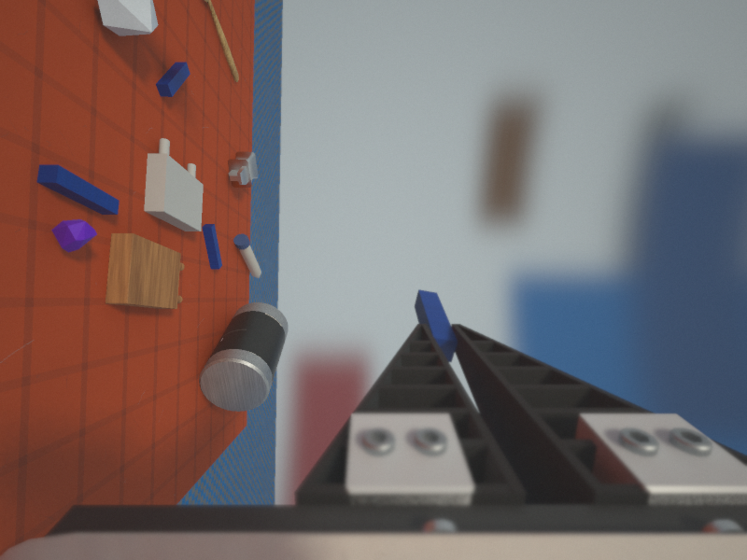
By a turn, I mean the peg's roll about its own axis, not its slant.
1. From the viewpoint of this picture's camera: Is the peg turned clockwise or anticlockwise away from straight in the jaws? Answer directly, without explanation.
clockwise
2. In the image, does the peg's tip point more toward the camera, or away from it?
away
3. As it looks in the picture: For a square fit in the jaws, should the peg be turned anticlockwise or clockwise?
anticlockwise
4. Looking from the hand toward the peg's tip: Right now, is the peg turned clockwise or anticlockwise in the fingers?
clockwise
